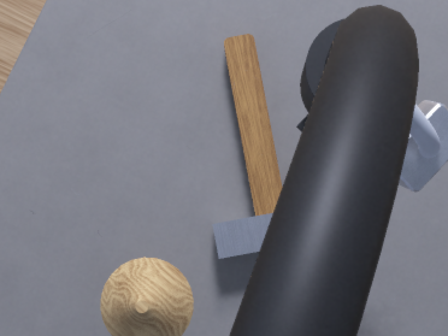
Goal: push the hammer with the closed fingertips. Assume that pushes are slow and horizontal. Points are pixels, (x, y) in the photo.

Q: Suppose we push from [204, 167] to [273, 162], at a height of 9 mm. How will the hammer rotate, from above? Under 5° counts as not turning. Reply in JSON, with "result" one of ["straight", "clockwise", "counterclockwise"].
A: {"result": "clockwise"}
